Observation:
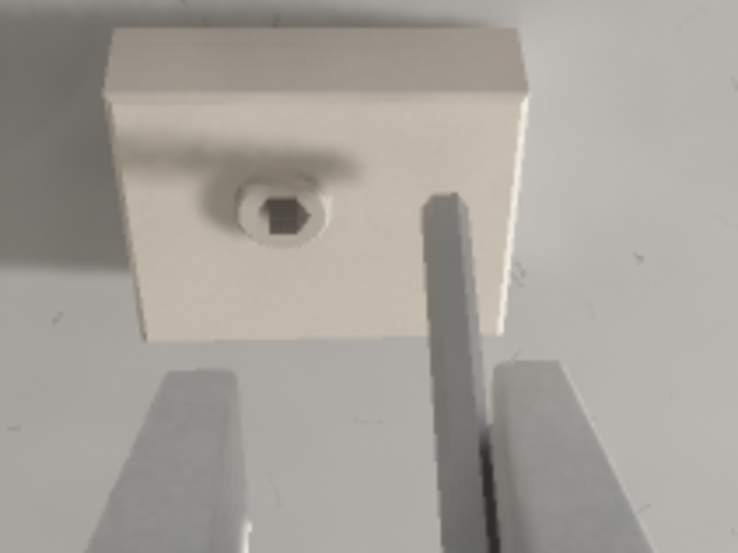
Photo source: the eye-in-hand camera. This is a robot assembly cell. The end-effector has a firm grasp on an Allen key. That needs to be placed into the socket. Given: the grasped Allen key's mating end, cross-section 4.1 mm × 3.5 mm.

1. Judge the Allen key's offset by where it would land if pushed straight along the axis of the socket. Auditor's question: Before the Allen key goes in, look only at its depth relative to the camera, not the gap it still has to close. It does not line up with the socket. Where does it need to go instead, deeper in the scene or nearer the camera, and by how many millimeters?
Deeper in the scene, 2.6 mm

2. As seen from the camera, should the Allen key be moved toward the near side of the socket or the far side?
far

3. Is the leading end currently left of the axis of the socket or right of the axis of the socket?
Right

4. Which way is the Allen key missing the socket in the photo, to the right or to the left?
It's missing it to the right.

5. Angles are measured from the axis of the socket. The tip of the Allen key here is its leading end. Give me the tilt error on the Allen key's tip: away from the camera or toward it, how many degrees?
Toward the camera, 3°

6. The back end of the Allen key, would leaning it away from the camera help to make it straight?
No

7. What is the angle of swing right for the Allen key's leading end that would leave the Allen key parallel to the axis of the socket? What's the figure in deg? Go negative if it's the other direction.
-1
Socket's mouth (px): [282, 216]
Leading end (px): [444, 206]
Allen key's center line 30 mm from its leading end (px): [467, 506]
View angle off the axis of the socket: 42°
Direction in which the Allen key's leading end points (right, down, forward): [-0.07, -0.75, 0.66]
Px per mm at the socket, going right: 11.6
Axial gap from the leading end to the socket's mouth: 2.4 mm
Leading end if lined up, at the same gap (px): [282, 235]
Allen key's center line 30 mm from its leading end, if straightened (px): [474, 492]
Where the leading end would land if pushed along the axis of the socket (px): [442, 187]
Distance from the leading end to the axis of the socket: 14.1 mm
